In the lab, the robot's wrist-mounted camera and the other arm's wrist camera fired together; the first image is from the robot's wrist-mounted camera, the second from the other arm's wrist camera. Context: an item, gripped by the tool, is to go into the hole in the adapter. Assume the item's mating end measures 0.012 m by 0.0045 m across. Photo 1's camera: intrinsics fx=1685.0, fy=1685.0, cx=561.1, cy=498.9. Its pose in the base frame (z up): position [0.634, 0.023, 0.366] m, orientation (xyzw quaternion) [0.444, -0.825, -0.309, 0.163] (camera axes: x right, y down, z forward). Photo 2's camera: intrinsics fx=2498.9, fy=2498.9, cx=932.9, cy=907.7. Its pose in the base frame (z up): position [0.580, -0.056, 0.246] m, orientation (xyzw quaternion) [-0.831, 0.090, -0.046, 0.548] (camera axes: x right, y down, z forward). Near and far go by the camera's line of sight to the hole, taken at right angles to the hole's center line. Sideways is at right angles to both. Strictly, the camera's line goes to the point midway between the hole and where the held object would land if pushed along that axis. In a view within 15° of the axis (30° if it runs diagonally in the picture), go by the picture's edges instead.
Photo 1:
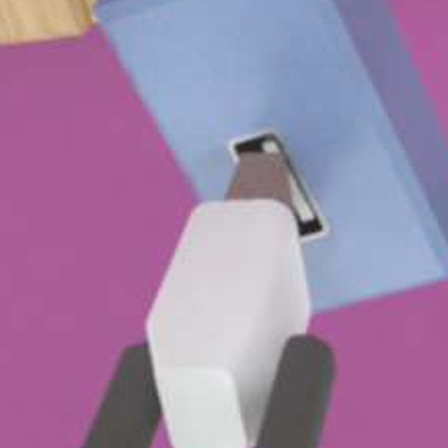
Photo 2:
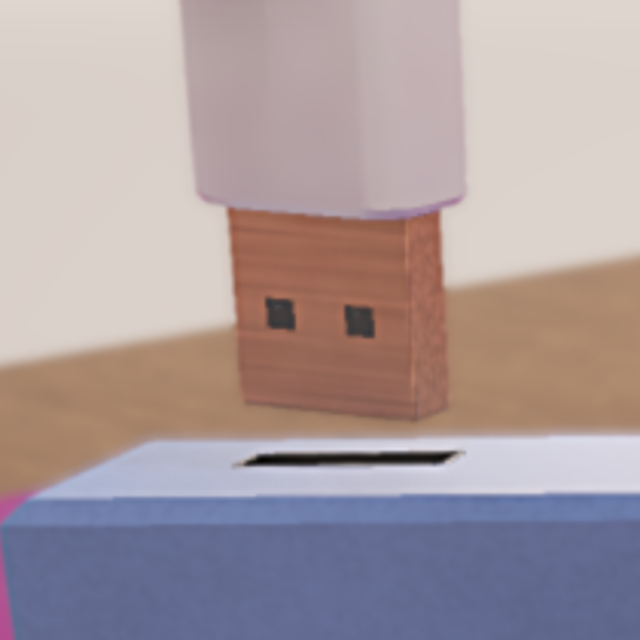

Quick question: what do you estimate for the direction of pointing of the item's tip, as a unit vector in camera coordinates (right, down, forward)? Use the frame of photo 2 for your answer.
[-0.03, 0.92, 0.40]
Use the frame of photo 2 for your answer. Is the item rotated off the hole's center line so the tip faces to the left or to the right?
Left
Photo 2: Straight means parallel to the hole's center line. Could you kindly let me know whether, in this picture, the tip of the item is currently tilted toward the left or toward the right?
The tip is tilted toward the left.
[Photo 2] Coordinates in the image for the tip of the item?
(346, 407)
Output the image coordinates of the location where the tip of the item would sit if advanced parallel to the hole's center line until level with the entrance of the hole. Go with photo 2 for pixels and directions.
(350, 458)
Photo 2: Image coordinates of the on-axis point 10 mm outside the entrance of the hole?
(334, 290)
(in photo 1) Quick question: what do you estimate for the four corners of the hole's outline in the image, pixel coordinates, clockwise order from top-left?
(231, 144), (274, 131), (326, 230), (284, 242)
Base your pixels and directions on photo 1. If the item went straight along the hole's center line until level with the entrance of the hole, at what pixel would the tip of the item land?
(278, 188)
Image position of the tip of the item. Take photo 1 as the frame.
(272, 204)
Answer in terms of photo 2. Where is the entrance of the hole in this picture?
(350, 459)
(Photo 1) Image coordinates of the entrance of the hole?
(279, 188)
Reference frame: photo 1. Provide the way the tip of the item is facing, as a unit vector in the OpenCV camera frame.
[0.03, -0.62, 0.79]
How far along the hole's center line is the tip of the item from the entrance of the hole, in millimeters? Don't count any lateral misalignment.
3.1 mm
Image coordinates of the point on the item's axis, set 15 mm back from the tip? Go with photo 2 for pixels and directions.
(330, 149)
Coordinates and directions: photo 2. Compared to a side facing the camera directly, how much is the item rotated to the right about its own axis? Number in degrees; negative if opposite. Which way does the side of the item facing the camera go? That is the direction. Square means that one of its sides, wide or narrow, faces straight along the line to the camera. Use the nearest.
-31
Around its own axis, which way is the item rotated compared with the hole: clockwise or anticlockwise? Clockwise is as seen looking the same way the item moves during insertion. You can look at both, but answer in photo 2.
Clockwise
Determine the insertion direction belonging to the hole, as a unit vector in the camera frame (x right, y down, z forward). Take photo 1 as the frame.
[0.07, -0.67, 0.74]
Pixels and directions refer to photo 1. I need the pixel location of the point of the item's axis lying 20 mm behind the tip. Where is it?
(237, 307)
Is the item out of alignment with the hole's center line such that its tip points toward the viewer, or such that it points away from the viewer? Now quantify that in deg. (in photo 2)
Away, 4 deg
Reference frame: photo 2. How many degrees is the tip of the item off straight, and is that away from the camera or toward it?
4°, away from the camera
